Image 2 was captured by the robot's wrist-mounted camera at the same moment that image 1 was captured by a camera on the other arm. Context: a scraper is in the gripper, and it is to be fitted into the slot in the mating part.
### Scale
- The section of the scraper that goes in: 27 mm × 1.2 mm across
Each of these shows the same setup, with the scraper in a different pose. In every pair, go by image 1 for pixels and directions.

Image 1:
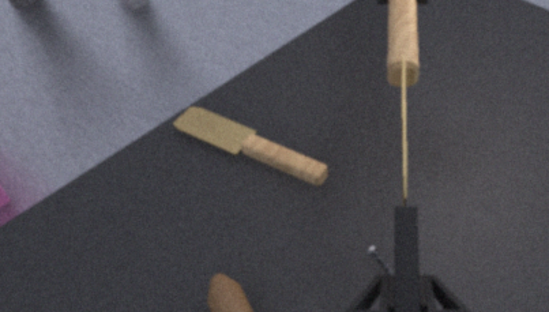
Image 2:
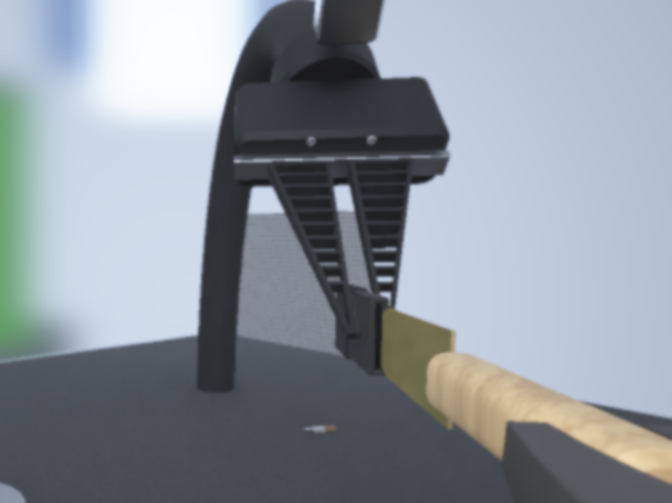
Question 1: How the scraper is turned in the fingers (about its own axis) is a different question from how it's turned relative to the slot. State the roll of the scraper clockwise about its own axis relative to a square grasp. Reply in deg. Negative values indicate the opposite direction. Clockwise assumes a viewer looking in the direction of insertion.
0

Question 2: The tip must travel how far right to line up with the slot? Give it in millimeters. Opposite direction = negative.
0.1

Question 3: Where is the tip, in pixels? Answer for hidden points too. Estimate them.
[405, 214]

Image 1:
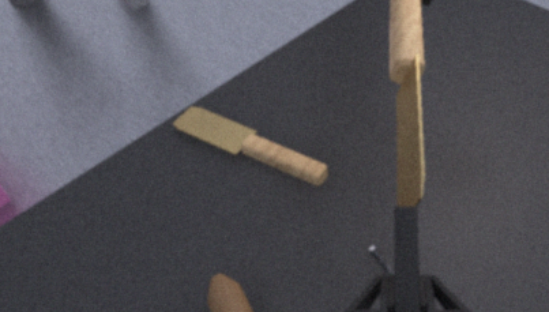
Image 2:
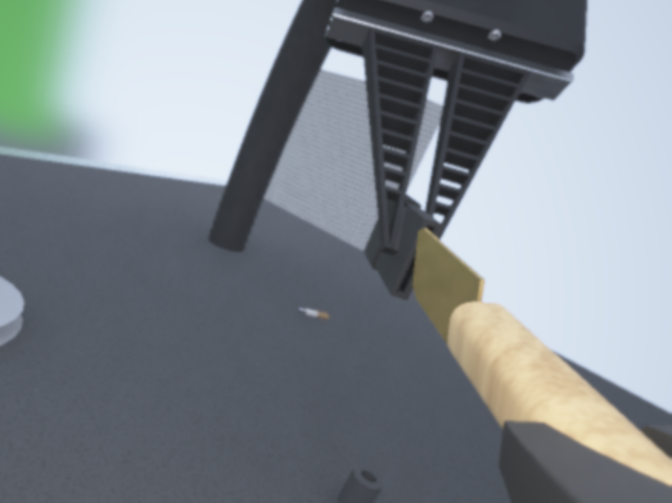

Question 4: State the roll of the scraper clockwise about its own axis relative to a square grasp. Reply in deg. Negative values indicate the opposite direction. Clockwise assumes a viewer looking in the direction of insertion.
-1

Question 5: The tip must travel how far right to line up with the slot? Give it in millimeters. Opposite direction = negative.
-2.1

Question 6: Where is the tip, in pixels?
[411, 213]

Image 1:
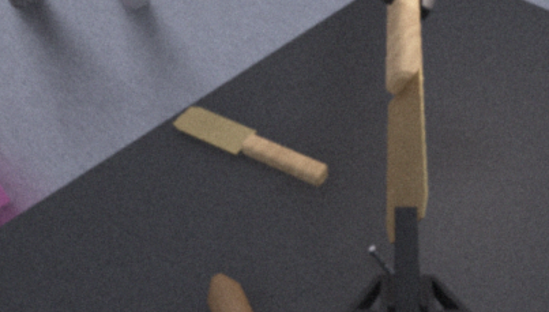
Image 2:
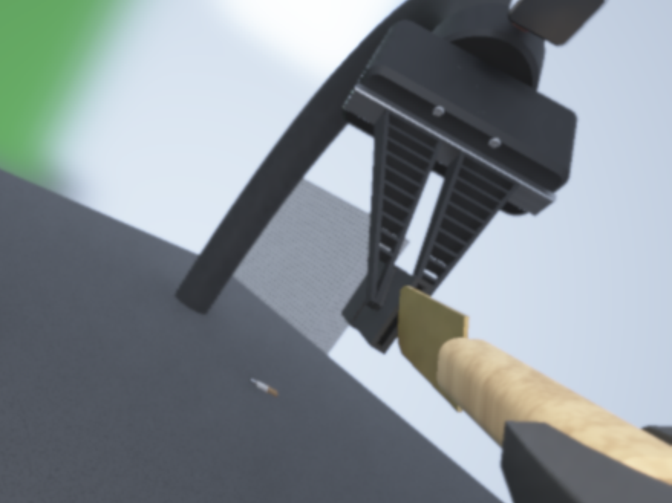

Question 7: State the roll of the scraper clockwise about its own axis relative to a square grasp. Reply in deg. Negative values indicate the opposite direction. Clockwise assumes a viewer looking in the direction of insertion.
0

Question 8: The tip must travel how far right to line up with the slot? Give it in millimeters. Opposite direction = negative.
-0.4

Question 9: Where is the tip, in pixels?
[406, 231]
